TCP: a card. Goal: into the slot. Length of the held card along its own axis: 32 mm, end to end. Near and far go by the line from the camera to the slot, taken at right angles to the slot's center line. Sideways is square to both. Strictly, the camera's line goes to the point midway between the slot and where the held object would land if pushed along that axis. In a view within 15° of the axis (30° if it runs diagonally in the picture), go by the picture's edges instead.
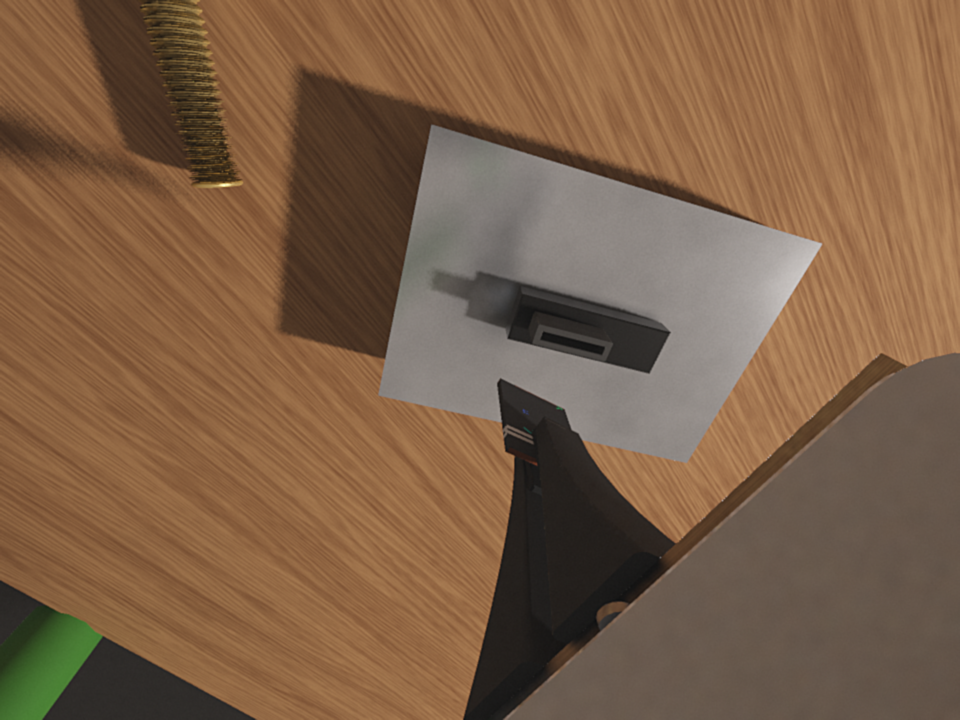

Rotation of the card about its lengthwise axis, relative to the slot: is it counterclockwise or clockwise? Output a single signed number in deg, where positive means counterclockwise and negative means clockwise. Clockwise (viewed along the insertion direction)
-15
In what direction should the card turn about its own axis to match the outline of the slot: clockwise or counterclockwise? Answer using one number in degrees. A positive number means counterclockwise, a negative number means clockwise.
+15
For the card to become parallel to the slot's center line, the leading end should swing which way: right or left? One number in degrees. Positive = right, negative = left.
0
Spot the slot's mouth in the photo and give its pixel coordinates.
(572, 343)
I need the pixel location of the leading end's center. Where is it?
(531, 396)
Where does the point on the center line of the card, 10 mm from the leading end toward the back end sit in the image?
(535, 414)
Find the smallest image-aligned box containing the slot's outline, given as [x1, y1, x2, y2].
[539, 331, 605, 355]
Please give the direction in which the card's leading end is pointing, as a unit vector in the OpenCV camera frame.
[-0.03, -0.48, 0.88]
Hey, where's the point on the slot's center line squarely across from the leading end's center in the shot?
(596, 392)
